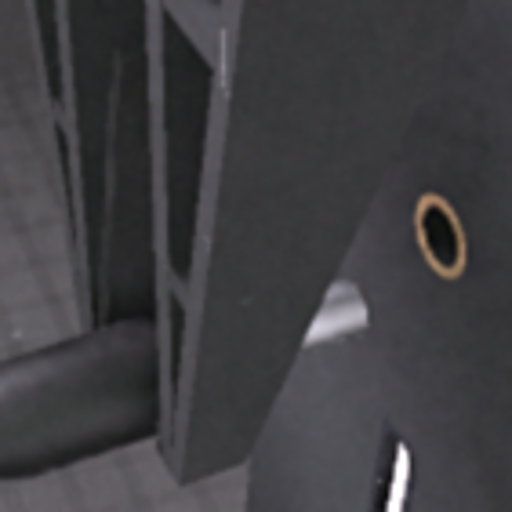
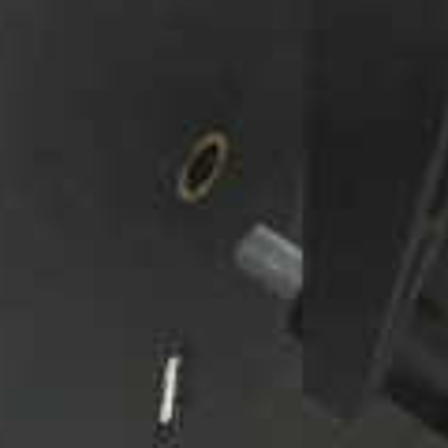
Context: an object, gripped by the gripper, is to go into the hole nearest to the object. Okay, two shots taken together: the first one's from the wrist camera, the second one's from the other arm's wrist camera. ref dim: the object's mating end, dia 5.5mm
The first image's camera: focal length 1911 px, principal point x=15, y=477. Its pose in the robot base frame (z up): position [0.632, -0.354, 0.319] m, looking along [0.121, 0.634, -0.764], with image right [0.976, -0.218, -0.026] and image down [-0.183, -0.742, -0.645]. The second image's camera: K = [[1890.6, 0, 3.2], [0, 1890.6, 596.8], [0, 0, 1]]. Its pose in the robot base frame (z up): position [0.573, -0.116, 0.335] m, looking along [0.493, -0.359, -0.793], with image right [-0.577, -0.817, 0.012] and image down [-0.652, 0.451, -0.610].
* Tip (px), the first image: x=360, y=304
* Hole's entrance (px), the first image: x=440, y=236
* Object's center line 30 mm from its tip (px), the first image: x=71, y=401
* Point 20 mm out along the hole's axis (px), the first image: x=252, y=302
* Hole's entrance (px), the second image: x=202, y=167
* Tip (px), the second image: x=244, y=243
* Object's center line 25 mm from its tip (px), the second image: x=420, y=358
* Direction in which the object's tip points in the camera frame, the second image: [-0.71, -0.58, 0.41]
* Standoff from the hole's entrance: 0.0075 m
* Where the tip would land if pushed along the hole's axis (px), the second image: x=193, y=212
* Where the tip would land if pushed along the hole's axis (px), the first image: x=427, y=280
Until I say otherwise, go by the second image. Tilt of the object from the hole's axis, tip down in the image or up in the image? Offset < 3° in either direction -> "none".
none
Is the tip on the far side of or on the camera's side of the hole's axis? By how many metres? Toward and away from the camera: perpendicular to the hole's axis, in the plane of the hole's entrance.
Far side, 0.0040 m
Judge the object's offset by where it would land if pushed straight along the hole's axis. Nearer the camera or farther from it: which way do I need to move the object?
Nearer the camera.
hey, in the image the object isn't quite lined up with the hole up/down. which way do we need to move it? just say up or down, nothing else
up
